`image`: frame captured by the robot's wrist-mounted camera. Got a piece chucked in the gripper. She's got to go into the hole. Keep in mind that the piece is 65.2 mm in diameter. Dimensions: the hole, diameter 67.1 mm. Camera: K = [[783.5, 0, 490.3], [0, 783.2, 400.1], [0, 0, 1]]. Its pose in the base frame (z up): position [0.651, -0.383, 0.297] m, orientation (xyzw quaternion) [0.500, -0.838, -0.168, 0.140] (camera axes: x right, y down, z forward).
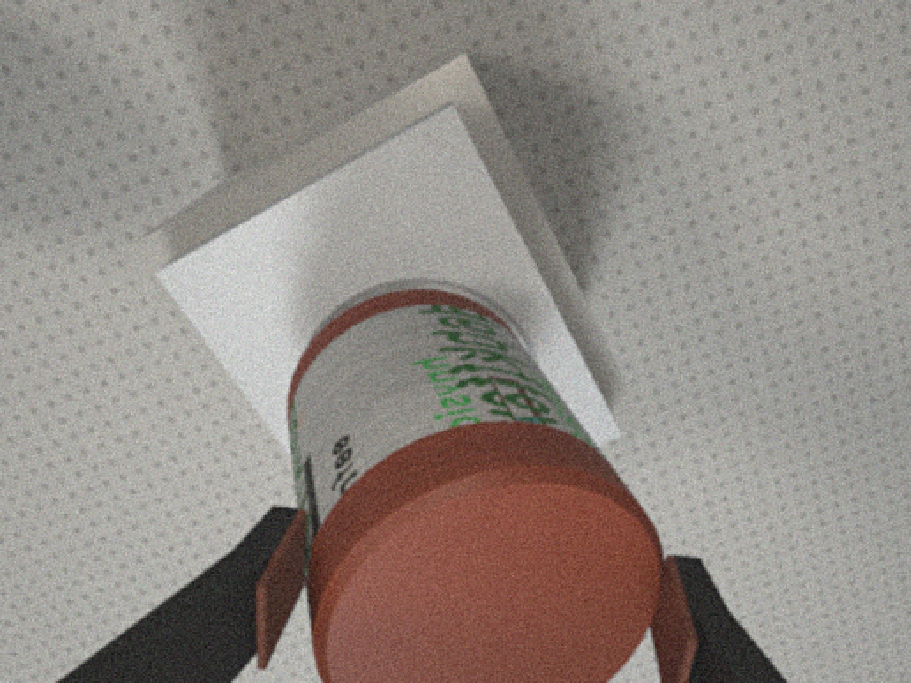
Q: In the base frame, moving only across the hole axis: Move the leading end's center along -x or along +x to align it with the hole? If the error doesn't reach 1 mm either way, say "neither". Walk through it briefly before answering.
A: Move right ≈ 2.6 mm, along [-0.53, -0.85, 0.00]
Move farther from the camera ≈ 6.4 mm, along [-0.85, 0.53, 0.00]
x: 2.6 × -0.53 + 6.4 × -0.85 = -6.8 mm
So: -x
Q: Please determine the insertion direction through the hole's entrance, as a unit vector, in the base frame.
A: [0.00, 0.00, -1.00]
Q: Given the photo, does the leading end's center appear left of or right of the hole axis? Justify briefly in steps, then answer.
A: Leading end at (412, 401), hole at (421, 397)
Gap along the axis ≈ 17.2 mm
Pushed straight in, it lands at (413, 376)
Its miss has a component of 9.1 px left
Scale that way ≈ 3.49 px/mm
Offset = 9.1 / 3.49 = 2.6 mm
So: left
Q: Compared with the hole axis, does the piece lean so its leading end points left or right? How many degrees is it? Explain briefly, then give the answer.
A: Leading end at (412, 401)
50 mm back along its center line: (456, 513)
If it were straight, that would be at (406, 502)
The difference has a component of 50.7 px right
At about 4.75 px/mm, that's 50.7 / 4.75 = 10.7 mm
Its tail end leans asin(10.7 / 50) = 12° that way, so its leading end points left
So: left, 12°
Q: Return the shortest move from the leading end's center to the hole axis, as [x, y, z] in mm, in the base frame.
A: [-6.9, 1.2, 0.0]
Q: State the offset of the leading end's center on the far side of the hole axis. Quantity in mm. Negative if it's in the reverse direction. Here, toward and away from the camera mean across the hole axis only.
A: -6.4
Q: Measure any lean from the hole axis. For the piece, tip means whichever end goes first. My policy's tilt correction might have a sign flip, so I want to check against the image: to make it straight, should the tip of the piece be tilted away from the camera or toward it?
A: The tip should be tilted away from the camera.
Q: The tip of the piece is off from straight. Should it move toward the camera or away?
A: away
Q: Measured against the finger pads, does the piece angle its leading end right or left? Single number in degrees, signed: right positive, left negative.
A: -20
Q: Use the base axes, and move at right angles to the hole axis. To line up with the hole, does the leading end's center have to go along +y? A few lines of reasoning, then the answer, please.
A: Move right ≈ 2.6 mm, along [-0.53, -0.85, 0.00]
Move farther from the camera ≈ 6.4 mm, along [-0.85, 0.53, 0.00]
y: 2.6 × -0.85 + 6.4 × 0.53 = 1.2 mm
So: yes
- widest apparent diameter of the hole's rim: 232 px
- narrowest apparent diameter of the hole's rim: 209 px
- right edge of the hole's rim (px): (535, 401)
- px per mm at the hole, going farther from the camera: 3.1
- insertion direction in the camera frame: [-0.07, -0.42, 0.90]
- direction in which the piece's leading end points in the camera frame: [-0.27, -0.47, 0.84]
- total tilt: 13°
